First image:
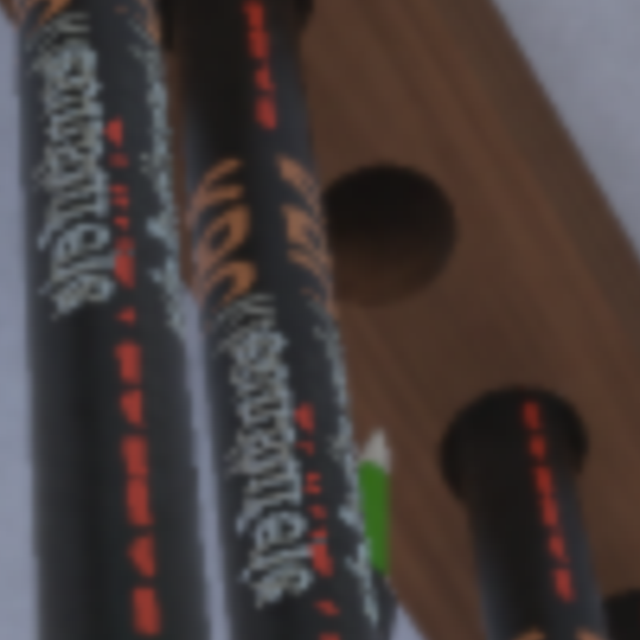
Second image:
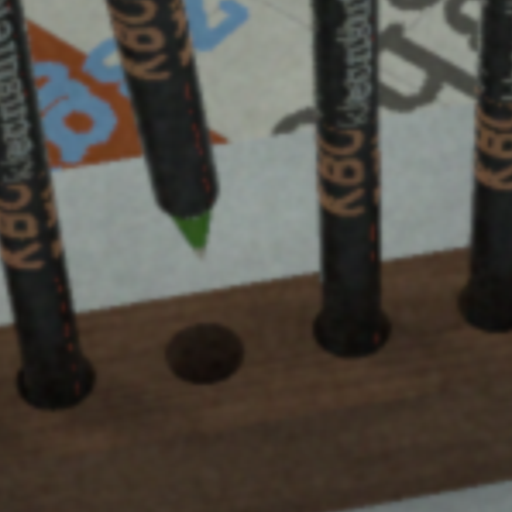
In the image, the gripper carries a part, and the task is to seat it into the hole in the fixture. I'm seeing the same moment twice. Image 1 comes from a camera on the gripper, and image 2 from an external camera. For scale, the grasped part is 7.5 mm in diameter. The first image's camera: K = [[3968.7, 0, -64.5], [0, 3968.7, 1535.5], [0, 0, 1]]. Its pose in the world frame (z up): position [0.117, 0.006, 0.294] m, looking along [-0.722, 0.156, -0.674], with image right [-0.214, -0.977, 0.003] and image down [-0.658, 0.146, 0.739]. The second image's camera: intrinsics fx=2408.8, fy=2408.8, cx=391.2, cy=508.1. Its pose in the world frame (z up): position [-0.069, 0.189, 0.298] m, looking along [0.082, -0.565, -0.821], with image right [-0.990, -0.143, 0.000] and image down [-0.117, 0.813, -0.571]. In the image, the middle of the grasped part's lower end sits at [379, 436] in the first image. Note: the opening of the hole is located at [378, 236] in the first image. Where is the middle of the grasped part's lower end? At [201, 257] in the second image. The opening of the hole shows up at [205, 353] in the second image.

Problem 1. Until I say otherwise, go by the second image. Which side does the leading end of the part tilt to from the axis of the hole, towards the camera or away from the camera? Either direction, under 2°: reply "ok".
Away
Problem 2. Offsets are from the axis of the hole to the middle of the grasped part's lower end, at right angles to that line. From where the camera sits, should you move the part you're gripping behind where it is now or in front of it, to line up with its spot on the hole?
Behind
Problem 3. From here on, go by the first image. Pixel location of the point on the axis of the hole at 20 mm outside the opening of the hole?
[404, 406]
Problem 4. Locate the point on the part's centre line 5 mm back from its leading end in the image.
[365, 485]
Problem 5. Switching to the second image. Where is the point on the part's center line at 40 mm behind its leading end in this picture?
[162, 79]
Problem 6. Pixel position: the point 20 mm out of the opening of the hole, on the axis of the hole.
[194, 248]
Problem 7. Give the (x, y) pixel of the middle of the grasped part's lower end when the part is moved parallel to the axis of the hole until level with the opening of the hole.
[212, 365]
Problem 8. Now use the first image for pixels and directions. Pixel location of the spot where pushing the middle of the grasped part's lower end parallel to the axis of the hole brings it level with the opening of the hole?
[353, 259]
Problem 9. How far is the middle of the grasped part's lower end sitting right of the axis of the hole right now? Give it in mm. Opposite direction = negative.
-2
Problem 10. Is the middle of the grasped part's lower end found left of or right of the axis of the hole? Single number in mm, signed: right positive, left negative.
-2
